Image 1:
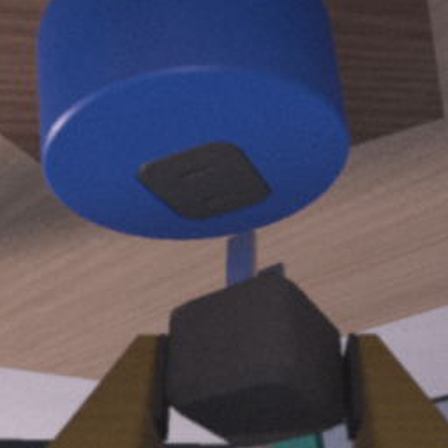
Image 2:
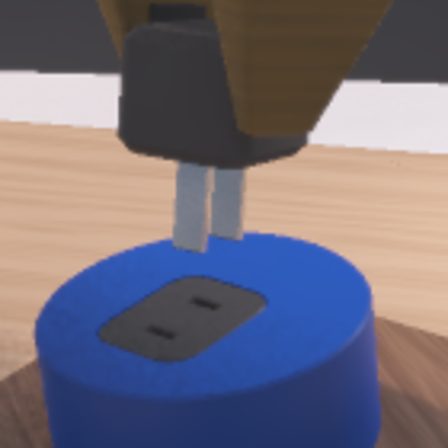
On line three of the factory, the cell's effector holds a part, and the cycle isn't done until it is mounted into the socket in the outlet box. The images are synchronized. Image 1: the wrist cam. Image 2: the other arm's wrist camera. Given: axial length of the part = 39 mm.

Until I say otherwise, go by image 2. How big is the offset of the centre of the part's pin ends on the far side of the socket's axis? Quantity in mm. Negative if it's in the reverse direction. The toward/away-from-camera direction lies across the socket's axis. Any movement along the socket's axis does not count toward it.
-7.2
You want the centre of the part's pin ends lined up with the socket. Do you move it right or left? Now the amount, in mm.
left, 6.3 mm
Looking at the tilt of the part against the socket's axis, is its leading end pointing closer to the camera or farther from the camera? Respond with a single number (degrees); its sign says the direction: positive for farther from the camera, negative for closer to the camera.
-12
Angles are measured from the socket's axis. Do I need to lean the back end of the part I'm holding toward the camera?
Yes.
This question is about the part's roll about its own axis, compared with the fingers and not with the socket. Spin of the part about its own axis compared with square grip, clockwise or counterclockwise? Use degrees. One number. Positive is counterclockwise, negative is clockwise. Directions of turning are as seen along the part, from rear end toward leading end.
31
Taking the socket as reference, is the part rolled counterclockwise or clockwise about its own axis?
counterclockwise
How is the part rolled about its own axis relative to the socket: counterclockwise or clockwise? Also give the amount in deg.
counterclockwise, 10°
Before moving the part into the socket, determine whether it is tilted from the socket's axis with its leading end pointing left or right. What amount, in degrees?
left, 10°
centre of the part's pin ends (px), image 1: [257, 250]
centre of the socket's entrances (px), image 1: [207, 185]
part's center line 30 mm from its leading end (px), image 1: [257, 374]
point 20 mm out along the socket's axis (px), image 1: [216, 268]
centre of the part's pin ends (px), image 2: [207, 244]
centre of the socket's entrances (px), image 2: [182, 316]
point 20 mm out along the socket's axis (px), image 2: [170, 223]
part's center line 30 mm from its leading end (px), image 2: [218, 81]
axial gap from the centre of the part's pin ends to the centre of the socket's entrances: 18.2 mm
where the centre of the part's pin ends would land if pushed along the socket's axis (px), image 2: [217, 331]
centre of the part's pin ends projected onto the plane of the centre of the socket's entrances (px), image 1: [247, 175]
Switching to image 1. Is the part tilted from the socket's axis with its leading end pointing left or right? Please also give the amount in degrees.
right, 6°
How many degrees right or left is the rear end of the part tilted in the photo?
6° left.
